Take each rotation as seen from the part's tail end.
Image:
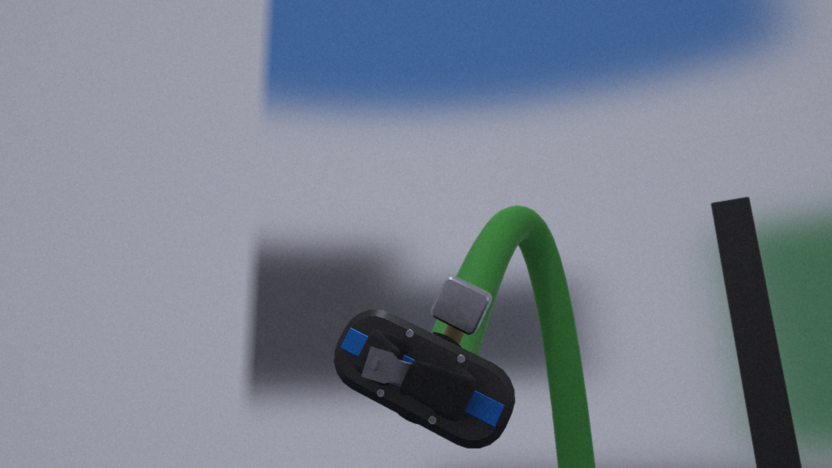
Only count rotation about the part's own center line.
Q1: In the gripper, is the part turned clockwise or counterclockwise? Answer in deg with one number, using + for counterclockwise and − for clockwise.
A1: -10

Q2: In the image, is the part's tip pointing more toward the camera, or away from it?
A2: Toward
